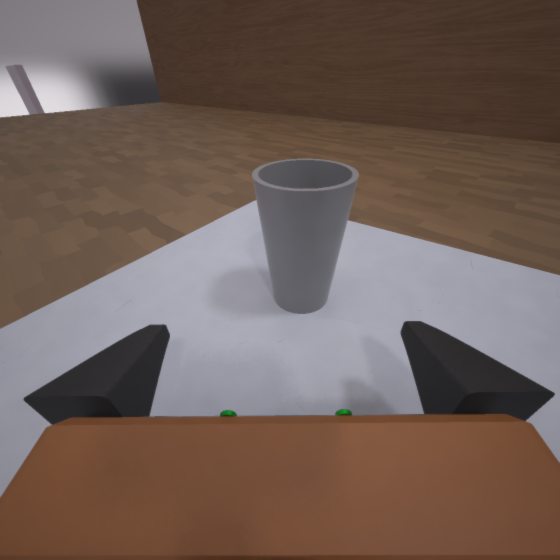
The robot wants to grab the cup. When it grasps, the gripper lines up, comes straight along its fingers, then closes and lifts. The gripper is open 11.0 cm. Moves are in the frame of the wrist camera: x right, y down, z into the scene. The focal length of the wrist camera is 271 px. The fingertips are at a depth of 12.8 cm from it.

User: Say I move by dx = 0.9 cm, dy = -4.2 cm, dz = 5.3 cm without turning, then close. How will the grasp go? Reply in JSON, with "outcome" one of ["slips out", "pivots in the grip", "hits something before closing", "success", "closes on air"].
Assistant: {"outcome": "success"}

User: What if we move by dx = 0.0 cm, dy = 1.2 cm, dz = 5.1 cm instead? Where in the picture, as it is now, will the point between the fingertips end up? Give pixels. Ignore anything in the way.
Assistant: (283, 332)

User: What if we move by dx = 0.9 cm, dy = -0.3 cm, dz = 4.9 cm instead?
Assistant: (297, 310)

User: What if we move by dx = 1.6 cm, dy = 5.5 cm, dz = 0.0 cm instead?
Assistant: (318, 446)

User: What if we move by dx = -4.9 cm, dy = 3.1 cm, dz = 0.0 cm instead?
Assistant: (180, 393)

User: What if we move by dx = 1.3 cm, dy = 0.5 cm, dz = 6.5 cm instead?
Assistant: (301, 319)

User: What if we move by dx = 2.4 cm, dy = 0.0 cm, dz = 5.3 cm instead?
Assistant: (318, 314)

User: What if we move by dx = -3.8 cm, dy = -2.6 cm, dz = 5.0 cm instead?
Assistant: (225, 275)
